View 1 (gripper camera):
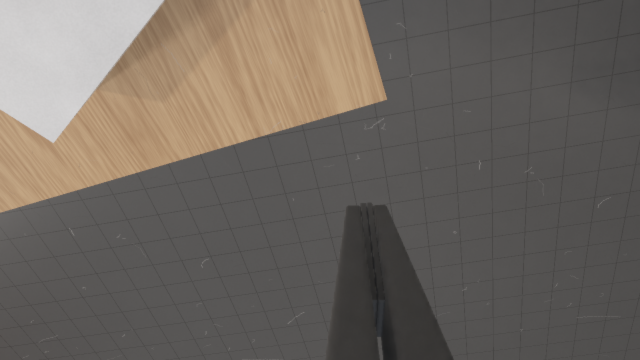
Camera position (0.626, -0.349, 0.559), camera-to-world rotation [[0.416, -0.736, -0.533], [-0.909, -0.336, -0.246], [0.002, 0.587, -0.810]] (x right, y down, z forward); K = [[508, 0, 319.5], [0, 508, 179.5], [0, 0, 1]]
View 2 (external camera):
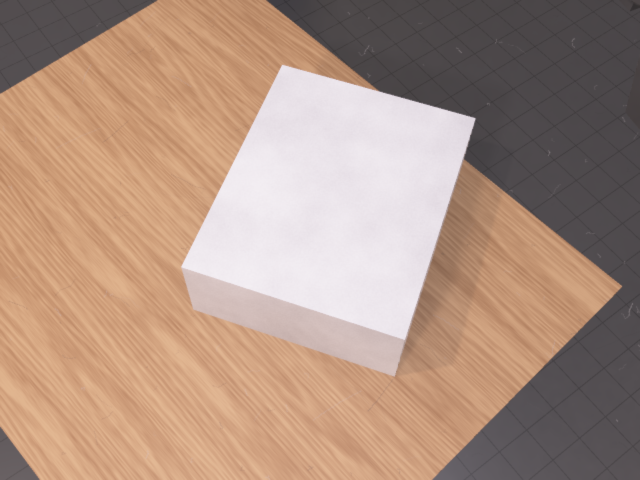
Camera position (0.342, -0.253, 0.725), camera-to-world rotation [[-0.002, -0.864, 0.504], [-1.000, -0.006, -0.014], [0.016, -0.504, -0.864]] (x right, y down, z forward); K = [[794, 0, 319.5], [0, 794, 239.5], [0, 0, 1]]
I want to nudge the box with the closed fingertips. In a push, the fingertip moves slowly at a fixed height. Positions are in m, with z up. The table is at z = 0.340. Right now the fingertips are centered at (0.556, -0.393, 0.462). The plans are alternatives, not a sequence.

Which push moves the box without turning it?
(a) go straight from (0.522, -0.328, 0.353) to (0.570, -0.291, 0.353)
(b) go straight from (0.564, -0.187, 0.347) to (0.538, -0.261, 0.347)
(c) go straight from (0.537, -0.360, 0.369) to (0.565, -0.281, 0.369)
(c)

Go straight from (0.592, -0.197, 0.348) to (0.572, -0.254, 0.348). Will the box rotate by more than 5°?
No

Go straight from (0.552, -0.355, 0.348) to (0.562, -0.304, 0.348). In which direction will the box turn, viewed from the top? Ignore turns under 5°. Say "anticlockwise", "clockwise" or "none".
none

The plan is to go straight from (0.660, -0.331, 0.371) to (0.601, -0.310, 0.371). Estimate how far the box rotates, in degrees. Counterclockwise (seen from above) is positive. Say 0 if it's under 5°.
-10

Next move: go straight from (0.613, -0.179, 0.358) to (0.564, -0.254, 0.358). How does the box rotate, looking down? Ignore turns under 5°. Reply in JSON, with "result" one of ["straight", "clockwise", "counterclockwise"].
{"result": "counterclockwise"}

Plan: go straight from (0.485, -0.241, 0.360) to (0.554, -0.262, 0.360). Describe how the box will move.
It slides along with almost no turn.

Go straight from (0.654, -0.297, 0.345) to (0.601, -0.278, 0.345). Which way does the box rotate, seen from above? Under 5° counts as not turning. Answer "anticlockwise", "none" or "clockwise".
none

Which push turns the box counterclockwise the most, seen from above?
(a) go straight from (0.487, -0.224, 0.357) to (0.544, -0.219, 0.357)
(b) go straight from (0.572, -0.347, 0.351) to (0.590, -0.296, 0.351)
(b)

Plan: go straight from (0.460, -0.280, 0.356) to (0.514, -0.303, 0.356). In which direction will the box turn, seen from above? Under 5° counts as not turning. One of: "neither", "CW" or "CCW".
CCW
